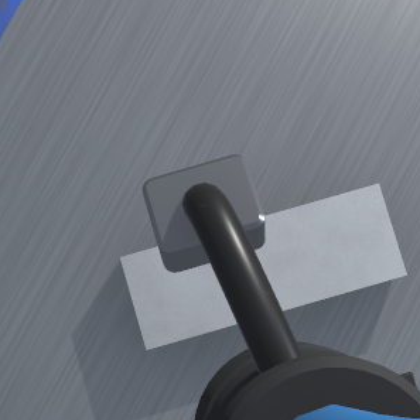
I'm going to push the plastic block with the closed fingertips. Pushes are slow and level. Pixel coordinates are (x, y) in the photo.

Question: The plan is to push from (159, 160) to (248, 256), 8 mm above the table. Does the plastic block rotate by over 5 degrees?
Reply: No
